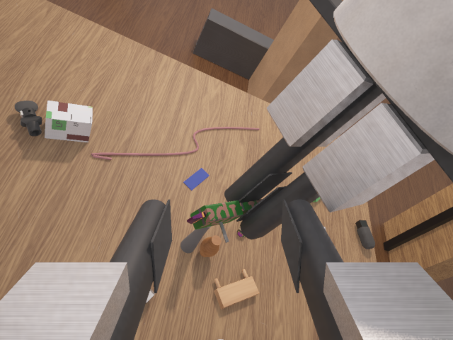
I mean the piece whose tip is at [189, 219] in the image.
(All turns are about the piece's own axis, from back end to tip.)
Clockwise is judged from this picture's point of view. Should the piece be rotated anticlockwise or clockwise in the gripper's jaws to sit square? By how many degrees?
anticlockwise, 8°
